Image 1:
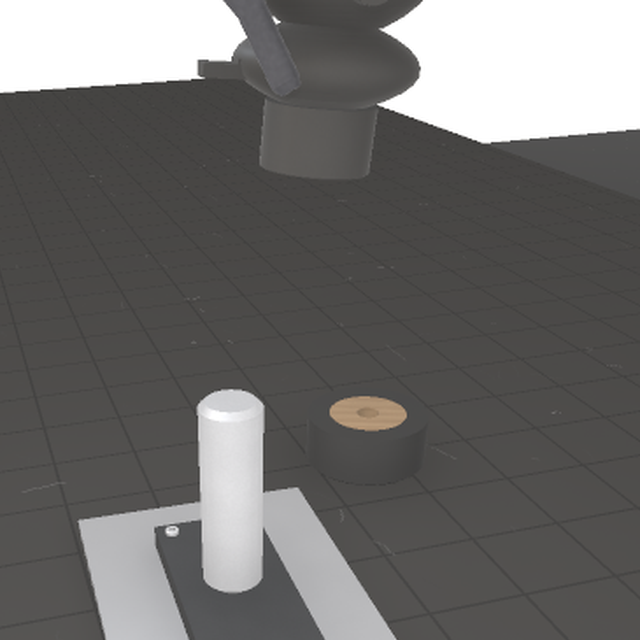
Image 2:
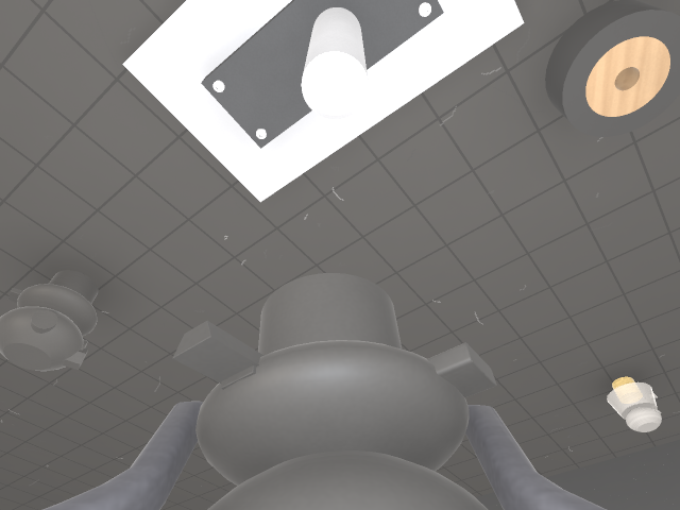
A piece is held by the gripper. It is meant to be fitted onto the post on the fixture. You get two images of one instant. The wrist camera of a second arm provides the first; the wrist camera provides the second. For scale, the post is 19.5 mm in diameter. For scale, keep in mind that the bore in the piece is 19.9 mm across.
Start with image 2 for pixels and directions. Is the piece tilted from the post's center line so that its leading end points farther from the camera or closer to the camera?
closer
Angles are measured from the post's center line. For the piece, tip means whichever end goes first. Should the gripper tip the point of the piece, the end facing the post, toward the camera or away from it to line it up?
Away from it
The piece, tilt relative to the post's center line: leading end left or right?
left
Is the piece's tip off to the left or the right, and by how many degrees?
The left, 4°
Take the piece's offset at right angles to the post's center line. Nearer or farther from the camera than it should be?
farther
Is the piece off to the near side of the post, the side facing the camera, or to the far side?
far
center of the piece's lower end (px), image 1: (313, 168)
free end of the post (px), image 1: (230, 400)
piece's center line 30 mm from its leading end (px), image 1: (329, 32)
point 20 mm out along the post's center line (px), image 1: (229, 336)
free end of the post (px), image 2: (334, 89)
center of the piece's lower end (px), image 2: (328, 318)
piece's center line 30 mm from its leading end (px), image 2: (336, 472)
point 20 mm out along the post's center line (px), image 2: (333, 116)
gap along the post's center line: 0.0669 m
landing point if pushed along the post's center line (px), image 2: (333, 162)
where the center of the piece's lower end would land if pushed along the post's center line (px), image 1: (305, 413)
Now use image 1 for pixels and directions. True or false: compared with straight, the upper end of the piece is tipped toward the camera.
False
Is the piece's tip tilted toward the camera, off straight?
Yes.
